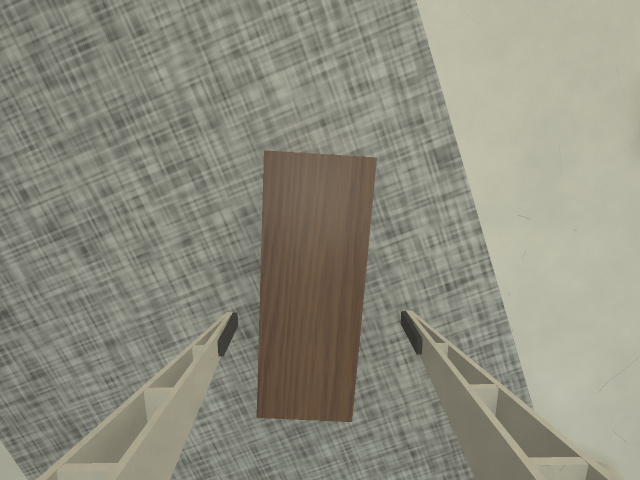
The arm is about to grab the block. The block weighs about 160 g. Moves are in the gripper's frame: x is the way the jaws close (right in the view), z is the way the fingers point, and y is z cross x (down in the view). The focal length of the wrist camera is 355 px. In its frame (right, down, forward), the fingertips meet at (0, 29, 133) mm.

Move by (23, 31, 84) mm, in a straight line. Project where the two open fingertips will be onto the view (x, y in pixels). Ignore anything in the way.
(306, 307) and (404, 306)

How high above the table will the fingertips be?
-3 mm

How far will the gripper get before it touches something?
About 48 mm

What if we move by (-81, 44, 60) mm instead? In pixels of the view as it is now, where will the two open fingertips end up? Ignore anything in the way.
(119, 346) and (228, 345)

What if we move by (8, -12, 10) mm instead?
(262, 280) and (416, 279)

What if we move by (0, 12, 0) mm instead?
(239, 348) and (399, 346)

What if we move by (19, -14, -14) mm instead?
(285, 298) and (470, 296)

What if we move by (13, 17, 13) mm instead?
(277, 342) and (422, 340)

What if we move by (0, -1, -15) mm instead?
(228, 336) and (411, 334)

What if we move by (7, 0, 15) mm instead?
(262, 303) and (408, 302)

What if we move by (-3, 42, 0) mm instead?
(236, 416) and (388, 414)
